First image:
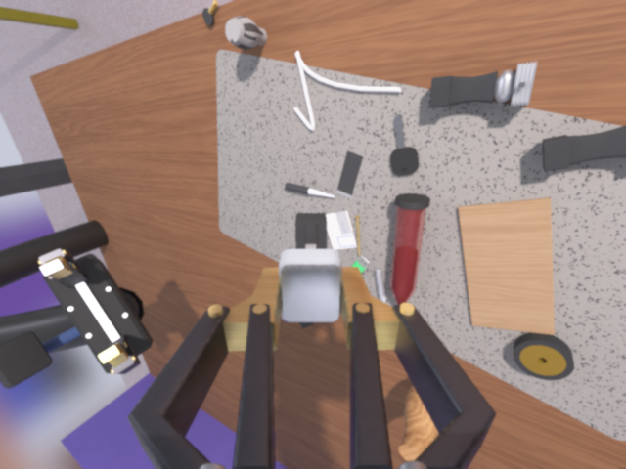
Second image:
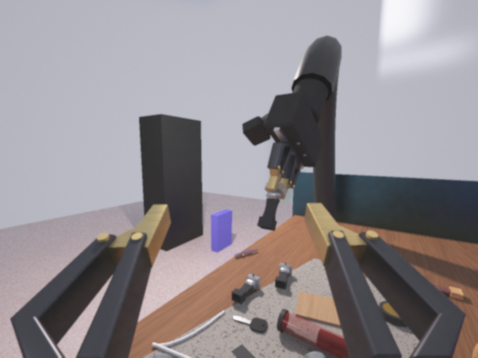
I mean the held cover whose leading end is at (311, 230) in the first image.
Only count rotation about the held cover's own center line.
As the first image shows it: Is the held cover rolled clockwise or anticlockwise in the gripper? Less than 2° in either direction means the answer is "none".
none
